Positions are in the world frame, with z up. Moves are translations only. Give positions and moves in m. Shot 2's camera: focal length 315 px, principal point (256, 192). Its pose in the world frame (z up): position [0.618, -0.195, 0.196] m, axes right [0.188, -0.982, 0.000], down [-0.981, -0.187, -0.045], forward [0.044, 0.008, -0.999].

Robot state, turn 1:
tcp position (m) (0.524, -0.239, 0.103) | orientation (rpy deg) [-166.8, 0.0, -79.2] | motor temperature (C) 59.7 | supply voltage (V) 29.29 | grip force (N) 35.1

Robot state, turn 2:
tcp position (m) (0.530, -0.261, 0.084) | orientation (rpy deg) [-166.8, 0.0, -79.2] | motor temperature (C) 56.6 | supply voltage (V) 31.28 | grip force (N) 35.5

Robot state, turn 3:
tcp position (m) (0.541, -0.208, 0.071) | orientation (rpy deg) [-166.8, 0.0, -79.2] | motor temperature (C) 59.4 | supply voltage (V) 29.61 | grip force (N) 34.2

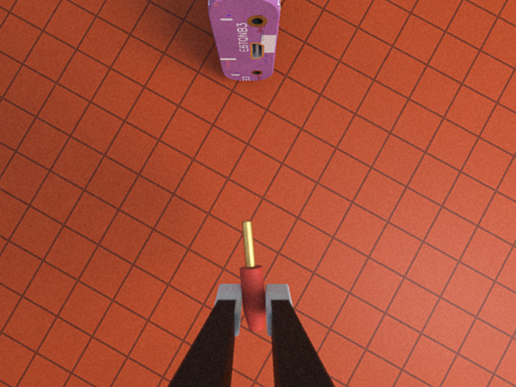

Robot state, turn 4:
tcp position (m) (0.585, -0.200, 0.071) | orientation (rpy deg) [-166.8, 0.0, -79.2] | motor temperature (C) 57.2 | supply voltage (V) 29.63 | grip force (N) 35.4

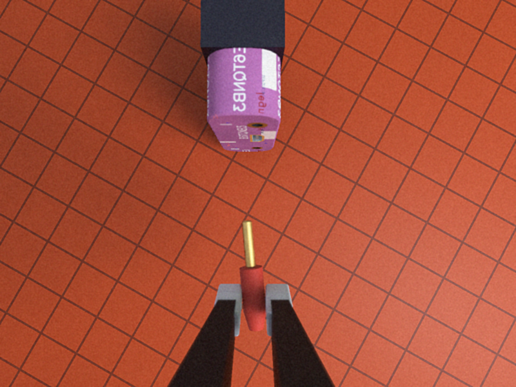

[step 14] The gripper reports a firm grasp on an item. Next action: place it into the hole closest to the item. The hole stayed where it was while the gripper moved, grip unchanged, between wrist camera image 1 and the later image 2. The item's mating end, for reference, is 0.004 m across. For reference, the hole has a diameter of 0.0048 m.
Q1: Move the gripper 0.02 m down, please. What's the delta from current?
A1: (0.000, 0.000, -0.020)
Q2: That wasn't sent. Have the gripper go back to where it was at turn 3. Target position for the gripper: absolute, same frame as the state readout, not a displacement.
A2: (0.541, -0.208, 0.071)
